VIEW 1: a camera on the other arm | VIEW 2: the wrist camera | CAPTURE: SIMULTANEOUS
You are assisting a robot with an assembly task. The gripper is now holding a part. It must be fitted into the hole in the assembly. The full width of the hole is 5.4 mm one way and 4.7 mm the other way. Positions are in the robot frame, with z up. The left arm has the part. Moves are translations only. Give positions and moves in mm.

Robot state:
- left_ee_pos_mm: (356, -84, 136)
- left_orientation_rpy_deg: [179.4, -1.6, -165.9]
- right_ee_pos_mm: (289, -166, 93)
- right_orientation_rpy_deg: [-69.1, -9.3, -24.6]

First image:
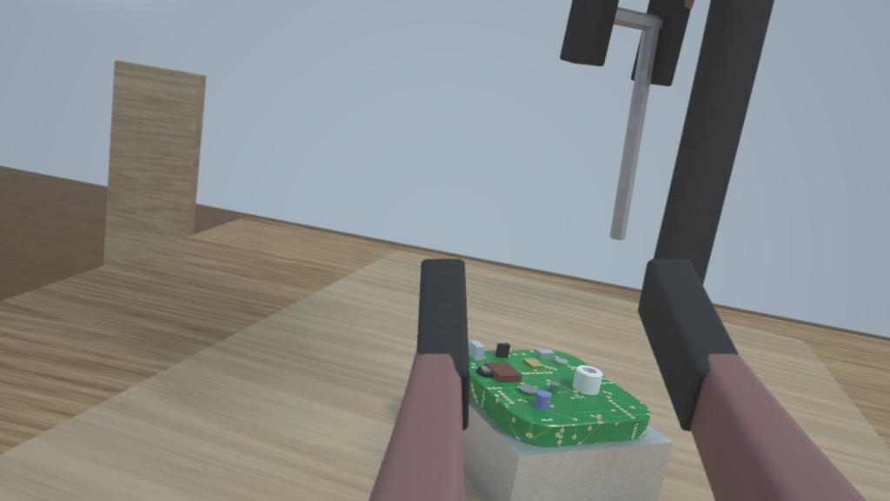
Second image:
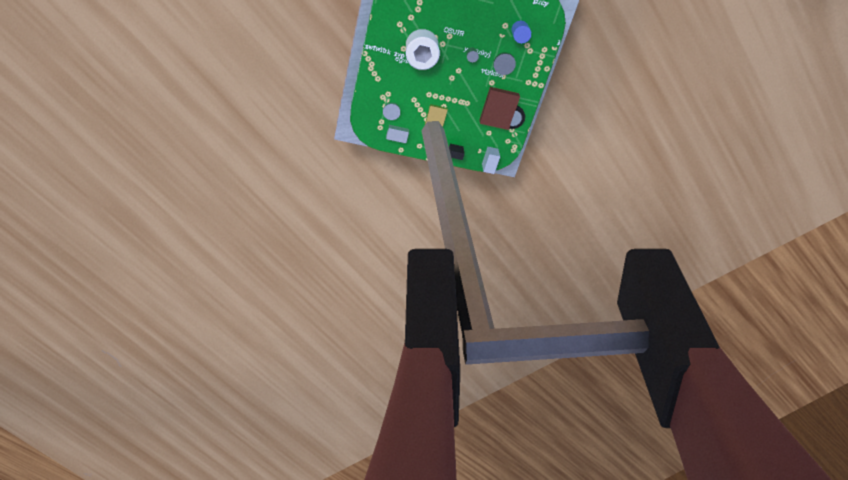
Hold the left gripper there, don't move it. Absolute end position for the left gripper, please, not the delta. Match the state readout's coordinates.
(356, -84, 136)

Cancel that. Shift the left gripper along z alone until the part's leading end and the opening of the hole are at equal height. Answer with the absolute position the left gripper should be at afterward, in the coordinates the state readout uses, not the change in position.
(356, -84, 89)

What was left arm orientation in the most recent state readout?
[179.4, -1.6, -165.9]
